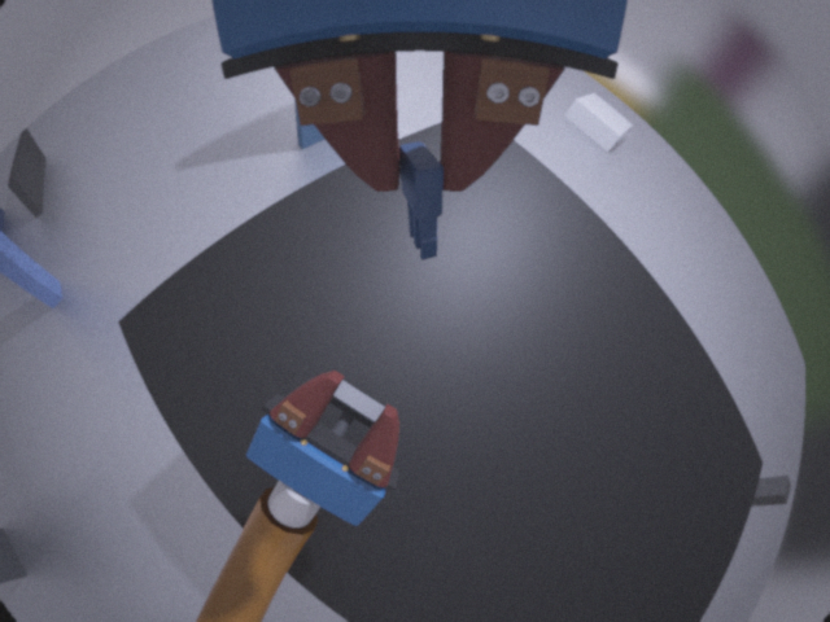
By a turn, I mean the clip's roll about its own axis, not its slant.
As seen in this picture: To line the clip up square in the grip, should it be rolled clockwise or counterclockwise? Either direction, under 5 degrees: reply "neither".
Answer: clockwise
